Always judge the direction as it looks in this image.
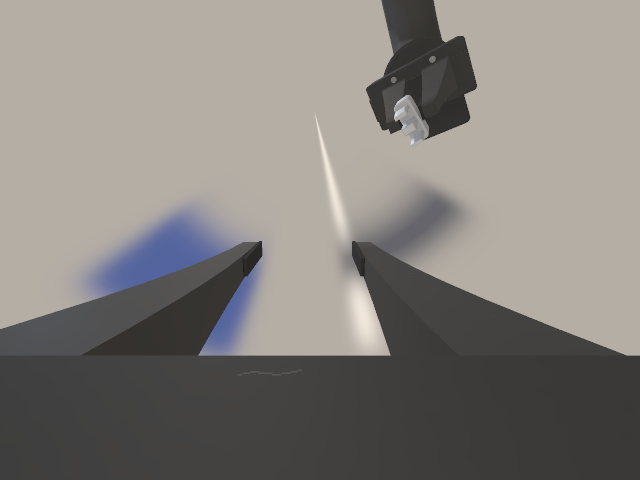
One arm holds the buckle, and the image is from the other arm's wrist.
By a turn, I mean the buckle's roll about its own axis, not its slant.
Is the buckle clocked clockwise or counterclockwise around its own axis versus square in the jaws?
Counterclockwise
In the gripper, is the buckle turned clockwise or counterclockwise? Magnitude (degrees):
10 degrees counterclockwise
